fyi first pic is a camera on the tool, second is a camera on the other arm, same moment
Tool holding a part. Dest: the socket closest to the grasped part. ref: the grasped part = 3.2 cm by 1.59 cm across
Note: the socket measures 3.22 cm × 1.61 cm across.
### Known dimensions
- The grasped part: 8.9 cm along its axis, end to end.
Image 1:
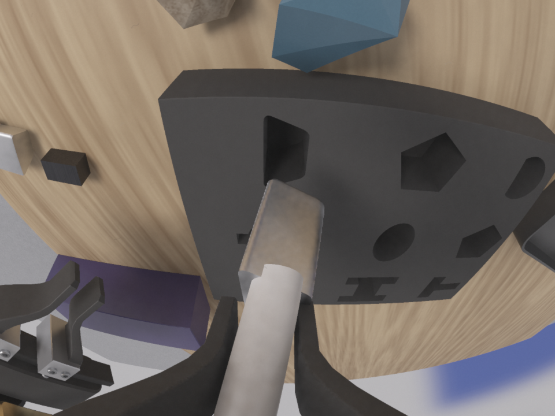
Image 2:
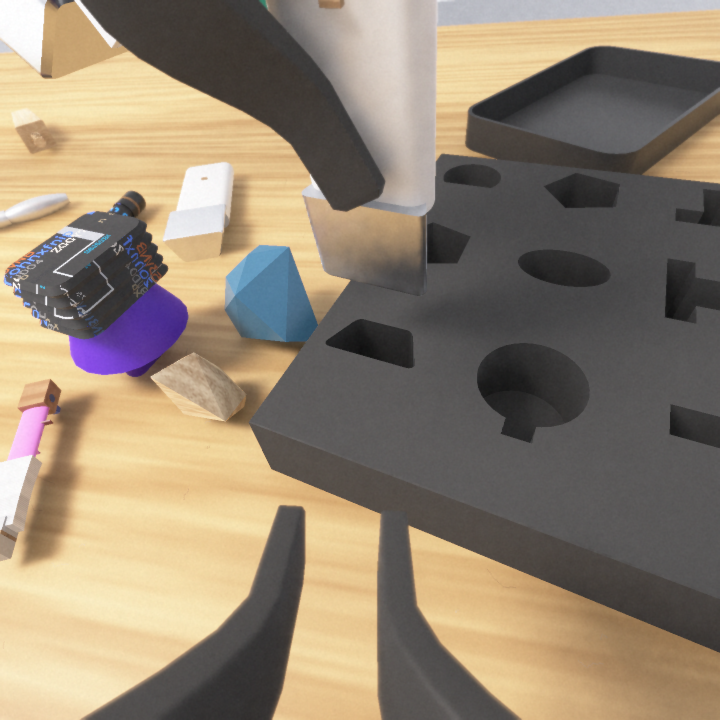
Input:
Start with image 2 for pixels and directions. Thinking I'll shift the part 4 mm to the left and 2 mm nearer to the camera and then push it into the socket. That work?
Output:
Not yet. Tilt the part's back end 3 degrees to the right and 9 degrees further from the camera, pivoting on its tip. Then make that move, and slide it straight in.
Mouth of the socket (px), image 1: (285, 155)
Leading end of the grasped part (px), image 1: (294, 219)
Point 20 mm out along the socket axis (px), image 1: (284, 192)
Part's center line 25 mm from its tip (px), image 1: (278, 295)
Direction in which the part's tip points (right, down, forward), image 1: [0.20, -0.73, 0.66]
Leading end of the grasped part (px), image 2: (381, 266)
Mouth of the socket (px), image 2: (375, 340)
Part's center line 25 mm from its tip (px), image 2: (372, 195)
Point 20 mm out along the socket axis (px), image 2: (371, 294)
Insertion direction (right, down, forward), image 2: [0.09, 0.66, 0.74]
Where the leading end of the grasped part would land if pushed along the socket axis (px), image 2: (386, 335)
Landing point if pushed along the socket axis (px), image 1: (293, 160)

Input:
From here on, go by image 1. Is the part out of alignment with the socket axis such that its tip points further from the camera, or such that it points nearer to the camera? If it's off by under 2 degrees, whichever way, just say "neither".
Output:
neither
